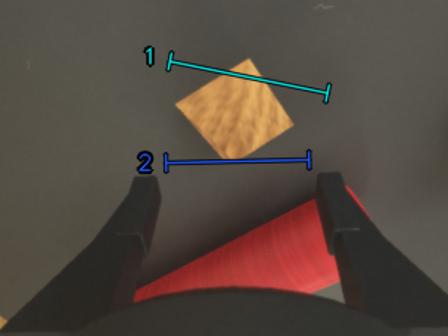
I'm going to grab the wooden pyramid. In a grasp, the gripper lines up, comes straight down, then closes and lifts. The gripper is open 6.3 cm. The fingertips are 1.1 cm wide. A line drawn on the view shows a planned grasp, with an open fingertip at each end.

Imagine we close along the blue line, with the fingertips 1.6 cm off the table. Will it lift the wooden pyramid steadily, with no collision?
No.
